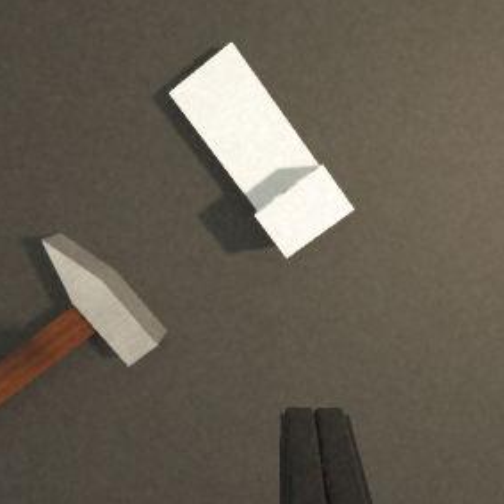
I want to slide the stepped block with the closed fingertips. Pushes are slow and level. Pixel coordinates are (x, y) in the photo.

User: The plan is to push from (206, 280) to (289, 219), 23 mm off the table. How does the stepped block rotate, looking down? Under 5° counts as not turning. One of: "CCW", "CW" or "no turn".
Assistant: CCW
